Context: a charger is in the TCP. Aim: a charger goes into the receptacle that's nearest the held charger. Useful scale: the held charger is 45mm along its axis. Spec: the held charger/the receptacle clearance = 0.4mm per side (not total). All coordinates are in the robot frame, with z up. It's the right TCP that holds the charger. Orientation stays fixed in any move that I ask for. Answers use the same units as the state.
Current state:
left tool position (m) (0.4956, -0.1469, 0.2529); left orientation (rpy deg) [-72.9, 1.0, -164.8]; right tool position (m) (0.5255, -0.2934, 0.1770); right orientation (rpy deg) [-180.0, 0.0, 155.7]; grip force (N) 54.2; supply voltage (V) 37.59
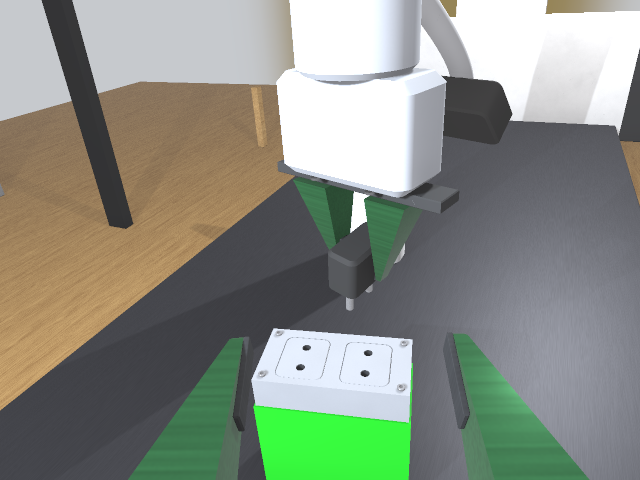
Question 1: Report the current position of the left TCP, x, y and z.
(0.4956, -0.1469, 0.2529)
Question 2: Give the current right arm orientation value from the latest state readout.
[-180.0, 0.0, 155.7]
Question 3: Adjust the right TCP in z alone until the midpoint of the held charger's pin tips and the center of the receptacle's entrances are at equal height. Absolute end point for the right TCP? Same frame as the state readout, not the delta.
(0.5255, -0.2934, 0.1265)
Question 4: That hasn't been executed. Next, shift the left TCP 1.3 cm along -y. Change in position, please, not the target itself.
(0.0000, -0.0130, 0.0000)
